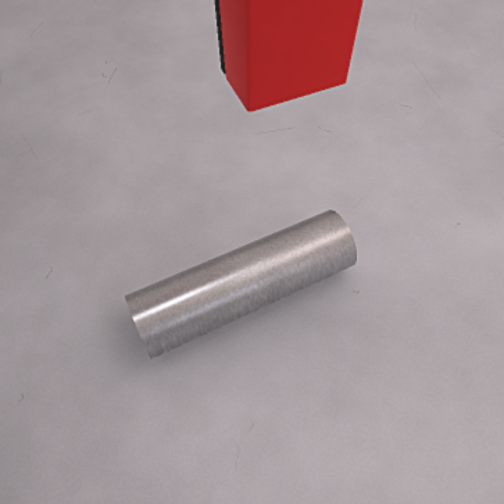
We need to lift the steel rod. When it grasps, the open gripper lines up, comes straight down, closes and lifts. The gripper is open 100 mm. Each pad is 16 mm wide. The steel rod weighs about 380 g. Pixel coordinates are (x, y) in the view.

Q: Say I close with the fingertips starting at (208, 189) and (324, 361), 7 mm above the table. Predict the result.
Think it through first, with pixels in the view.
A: Way in: clear.
The fingers overlap it by 19 mm from their tips.
Width at the pads: 26 mm
Once gripped, the pads press on it head-on.
Weight: about 380 g
Center of mass: (245, 279), 10 mm horizontally from the middle of where it's gripped
The pads can hold that.
Answer: It's held firmly, and lifts cleanly.
